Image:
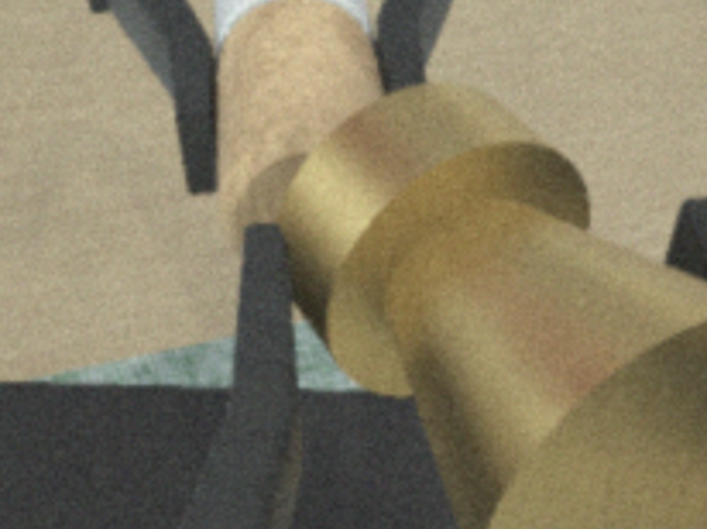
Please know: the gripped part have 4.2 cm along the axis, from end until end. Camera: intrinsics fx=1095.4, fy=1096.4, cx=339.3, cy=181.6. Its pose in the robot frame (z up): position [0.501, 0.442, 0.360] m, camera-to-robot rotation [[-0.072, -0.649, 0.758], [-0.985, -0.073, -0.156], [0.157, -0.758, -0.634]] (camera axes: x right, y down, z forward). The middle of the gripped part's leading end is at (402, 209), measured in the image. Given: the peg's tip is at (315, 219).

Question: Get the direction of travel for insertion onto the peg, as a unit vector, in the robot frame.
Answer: [0.99, 0.00, -0.11]
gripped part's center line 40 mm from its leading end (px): (636, 460)
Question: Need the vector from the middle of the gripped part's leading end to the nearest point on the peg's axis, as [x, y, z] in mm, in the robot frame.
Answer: [-0.8, 8.5, -6.7]
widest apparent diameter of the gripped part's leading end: 286 px
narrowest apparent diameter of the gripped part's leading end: 194 px
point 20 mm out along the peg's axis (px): (329, 332)
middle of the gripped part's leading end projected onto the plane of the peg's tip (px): (394, 177)
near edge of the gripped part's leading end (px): (390, 91)
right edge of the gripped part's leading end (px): (520, 153)
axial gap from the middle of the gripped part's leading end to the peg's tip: 6.3 mm
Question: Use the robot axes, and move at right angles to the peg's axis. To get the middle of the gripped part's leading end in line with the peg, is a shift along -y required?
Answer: no
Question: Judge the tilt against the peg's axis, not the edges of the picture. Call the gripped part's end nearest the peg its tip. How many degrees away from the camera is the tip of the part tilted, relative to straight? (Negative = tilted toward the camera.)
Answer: -5°
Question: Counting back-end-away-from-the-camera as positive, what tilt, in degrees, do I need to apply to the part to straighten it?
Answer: -5 degrees
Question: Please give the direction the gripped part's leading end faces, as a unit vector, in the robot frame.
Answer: [0.92, 0.38, -0.13]
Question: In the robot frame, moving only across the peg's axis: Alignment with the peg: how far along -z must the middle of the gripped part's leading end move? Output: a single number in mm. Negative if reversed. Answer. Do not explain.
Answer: +6.7
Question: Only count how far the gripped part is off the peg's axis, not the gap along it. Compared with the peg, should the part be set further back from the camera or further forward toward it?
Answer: Further back
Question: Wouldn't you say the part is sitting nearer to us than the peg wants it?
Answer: Yes
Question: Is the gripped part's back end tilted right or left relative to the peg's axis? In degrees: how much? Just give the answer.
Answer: right, 22°
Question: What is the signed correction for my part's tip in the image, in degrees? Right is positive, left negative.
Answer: 22°
